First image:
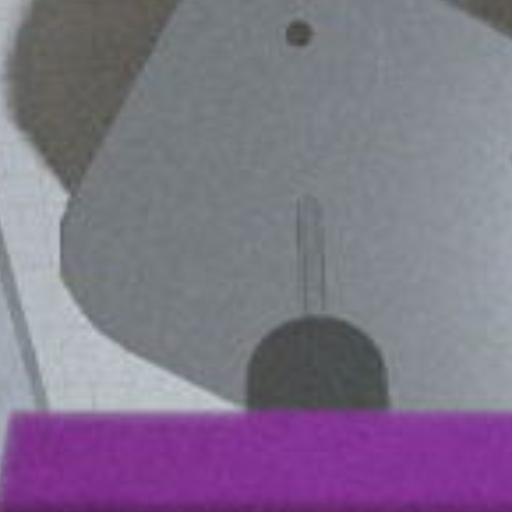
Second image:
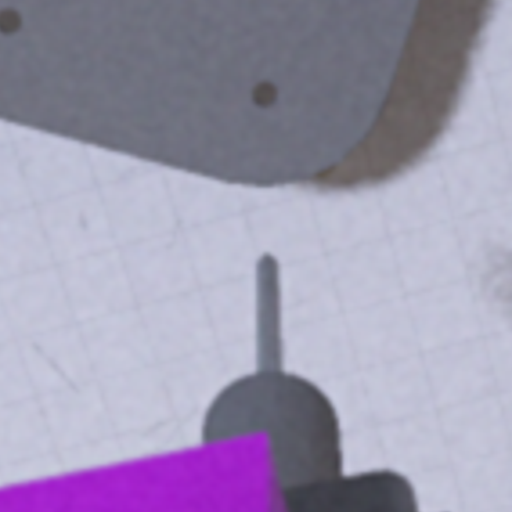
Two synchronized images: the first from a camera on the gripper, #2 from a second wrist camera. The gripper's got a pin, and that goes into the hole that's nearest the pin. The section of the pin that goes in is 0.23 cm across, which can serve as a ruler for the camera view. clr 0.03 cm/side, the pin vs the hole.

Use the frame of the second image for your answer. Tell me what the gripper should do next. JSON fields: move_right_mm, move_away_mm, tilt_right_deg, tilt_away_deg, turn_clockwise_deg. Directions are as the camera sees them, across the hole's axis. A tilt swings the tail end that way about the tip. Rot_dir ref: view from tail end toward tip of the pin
{"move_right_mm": 0.2, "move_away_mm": -0.1, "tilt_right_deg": 0, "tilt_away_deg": 0, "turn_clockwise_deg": 0}
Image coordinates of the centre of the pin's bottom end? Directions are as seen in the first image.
(307, 194)
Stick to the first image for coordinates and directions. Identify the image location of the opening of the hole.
(298, 33)
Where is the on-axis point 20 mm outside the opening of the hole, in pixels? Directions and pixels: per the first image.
(301, 97)
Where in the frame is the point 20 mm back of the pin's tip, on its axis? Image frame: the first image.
(312, 284)
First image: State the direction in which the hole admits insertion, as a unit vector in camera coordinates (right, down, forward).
[0.00, -0.54, 0.84]
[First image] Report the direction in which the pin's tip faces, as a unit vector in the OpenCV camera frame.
[0.00, -0.54, 0.84]
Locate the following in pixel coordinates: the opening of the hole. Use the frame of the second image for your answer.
(265, 94)
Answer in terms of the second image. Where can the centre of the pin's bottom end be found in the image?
(267, 253)
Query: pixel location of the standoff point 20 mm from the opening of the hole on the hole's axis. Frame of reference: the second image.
(266, 157)
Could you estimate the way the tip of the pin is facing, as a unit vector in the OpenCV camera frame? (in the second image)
[0.00, -0.54, 0.84]
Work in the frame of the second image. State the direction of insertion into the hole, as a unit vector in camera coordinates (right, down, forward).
[0.00, -0.54, 0.84]
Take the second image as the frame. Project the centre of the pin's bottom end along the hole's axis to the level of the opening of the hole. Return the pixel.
(262, 95)
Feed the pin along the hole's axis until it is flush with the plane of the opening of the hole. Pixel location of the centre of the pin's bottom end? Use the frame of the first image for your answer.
(301, 33)
